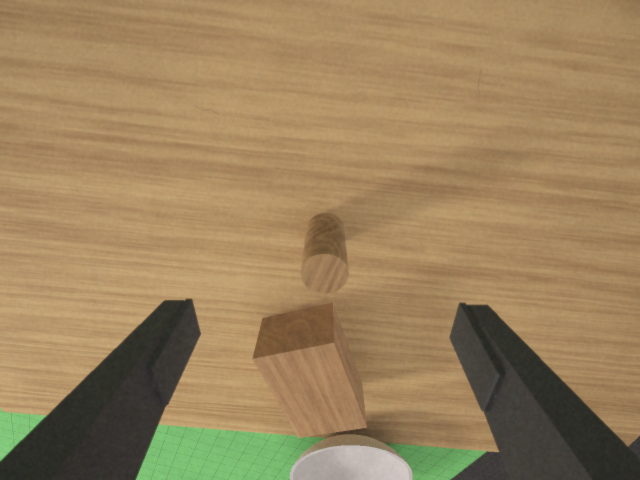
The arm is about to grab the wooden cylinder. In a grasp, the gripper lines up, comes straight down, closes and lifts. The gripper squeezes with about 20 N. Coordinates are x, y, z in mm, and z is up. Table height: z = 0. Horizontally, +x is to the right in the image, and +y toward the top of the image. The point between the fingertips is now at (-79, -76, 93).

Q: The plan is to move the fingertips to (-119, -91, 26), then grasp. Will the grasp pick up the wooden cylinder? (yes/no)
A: no
